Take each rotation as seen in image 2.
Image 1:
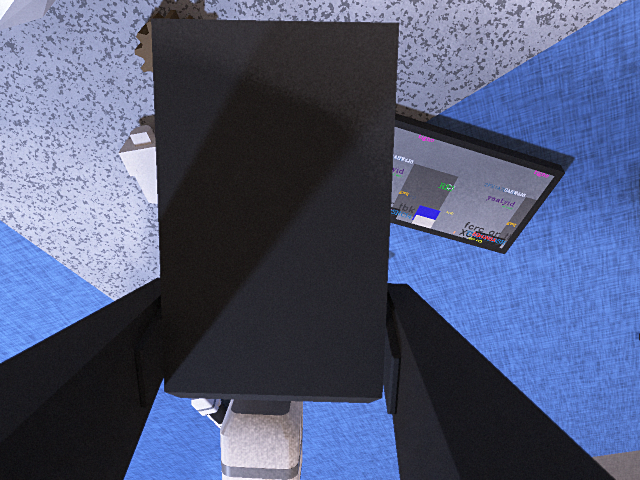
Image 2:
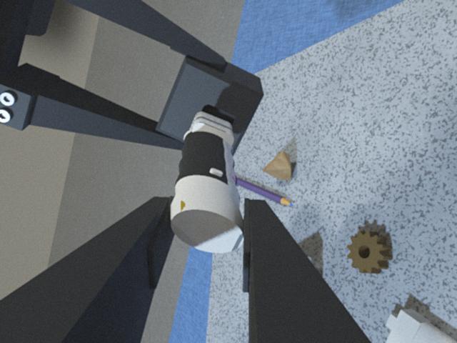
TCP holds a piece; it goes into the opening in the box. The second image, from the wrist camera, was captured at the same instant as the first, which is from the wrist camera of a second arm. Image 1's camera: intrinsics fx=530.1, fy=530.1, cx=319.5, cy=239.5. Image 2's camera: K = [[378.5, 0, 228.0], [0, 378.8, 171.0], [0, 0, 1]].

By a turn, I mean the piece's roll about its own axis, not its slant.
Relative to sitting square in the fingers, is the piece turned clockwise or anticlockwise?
clockwise
